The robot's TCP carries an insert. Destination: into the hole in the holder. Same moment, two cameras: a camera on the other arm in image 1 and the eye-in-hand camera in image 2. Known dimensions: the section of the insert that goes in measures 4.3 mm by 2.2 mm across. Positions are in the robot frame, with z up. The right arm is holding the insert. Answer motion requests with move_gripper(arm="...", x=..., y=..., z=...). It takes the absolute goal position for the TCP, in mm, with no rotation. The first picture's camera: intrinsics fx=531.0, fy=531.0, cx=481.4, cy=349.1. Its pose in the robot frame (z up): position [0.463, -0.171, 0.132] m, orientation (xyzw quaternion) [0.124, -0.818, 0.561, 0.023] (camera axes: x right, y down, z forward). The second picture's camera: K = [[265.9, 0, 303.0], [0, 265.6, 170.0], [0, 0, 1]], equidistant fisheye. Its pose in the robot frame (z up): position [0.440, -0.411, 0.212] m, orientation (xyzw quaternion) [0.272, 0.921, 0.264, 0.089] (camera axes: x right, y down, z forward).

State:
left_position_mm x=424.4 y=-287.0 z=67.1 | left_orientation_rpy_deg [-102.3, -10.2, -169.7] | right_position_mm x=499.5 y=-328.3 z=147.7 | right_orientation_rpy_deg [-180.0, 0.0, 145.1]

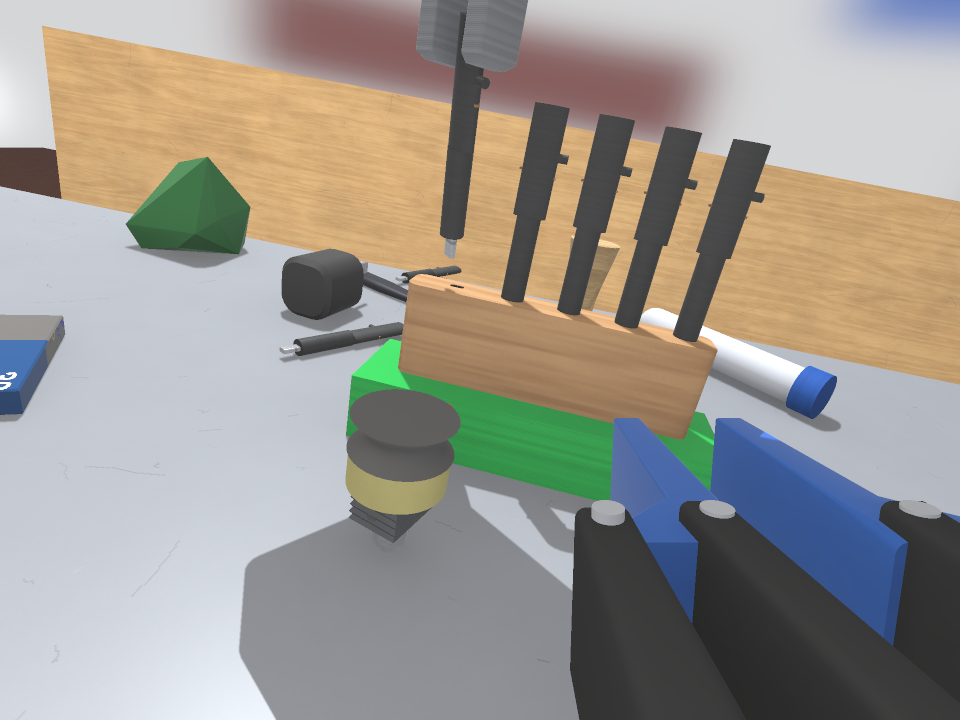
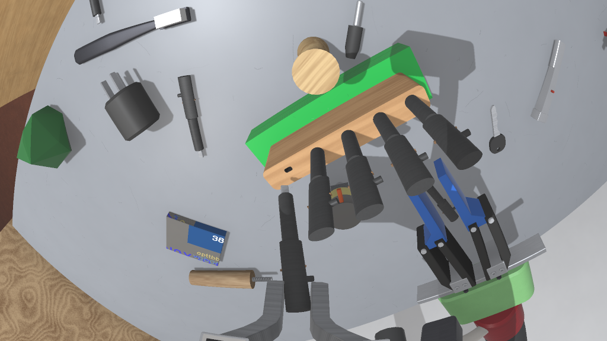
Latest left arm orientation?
[-102.3, -10.2, -169.7]
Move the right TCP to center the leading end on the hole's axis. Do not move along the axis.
move_gripper(arm="right", x=495.7, y=-331.1, z=147.7)
